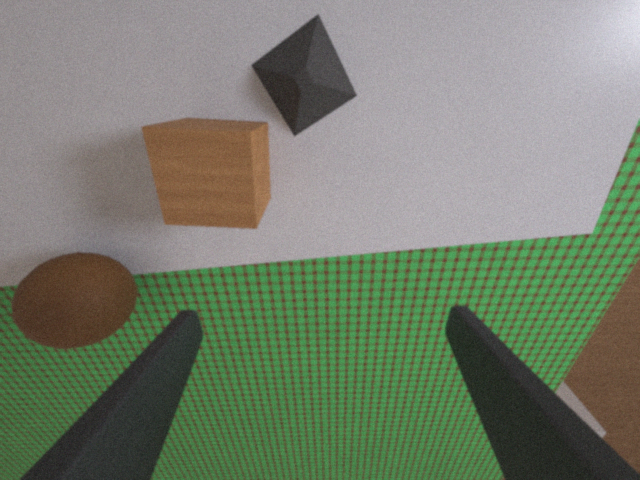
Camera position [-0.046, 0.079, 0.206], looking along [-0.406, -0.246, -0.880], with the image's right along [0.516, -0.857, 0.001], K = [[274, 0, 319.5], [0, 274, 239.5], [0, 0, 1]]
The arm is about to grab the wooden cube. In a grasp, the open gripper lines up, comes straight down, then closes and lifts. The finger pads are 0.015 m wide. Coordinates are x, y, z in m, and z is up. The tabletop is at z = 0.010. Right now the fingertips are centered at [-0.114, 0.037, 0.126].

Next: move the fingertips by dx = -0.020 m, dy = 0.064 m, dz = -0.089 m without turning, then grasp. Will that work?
Yes.

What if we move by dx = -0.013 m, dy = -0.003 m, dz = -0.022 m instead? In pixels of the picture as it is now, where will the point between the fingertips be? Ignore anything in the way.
[313, 307]

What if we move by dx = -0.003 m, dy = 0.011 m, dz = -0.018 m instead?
[298, 286]

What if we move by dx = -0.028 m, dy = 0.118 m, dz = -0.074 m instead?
[118, 177]

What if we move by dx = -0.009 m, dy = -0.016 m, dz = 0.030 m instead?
[351, 423]

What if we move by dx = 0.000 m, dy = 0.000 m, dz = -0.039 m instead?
[322, 265]

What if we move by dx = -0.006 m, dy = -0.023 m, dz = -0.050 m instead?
[349, 279]

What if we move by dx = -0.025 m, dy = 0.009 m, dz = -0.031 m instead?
[282, 301]
